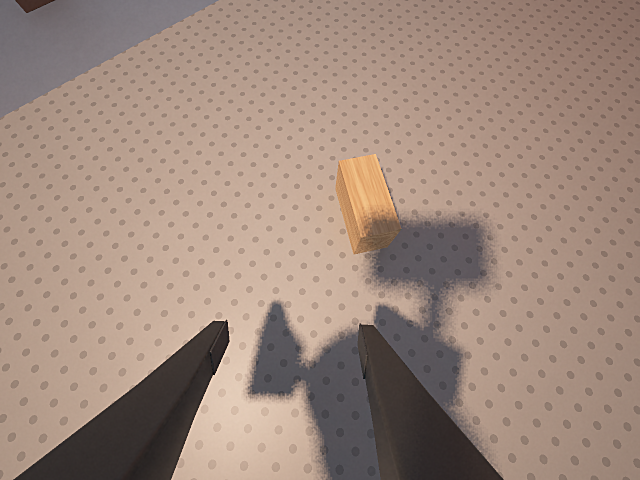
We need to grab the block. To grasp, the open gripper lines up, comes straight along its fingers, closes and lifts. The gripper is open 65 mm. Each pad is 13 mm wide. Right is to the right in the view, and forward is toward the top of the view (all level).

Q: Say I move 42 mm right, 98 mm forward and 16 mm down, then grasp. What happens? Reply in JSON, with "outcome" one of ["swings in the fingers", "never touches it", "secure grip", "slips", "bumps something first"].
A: {"outcome": "never touches it"}

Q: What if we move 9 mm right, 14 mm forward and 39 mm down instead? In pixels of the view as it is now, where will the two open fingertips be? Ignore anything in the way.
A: [263, 309] and [362, 312]

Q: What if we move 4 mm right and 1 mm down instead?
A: [237, 330] and [365, 333]
